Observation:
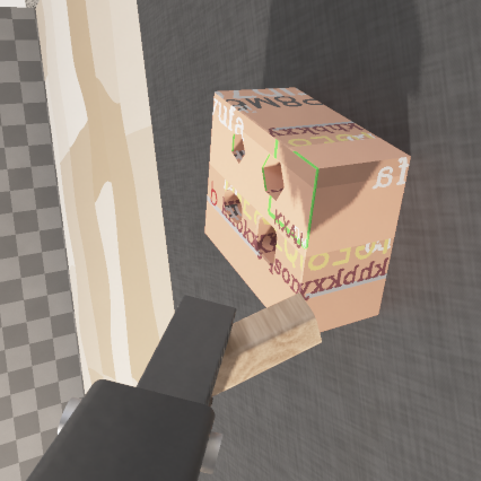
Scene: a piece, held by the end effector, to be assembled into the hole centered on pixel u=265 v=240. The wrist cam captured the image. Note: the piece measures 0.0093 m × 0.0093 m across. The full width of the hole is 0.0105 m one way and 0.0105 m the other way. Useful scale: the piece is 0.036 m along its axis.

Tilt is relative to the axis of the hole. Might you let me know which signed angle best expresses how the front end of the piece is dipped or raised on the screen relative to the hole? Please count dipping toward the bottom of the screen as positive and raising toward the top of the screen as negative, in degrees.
-11°
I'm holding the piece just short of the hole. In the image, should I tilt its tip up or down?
Down
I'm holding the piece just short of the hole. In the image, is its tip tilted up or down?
Up
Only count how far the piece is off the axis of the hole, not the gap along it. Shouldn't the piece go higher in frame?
Yes
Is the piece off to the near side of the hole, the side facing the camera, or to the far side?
near
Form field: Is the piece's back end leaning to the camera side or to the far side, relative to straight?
The back end leans 19° to the far side.
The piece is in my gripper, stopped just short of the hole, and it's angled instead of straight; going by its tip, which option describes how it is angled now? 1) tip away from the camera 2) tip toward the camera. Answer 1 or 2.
2
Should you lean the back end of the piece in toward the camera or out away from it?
toward
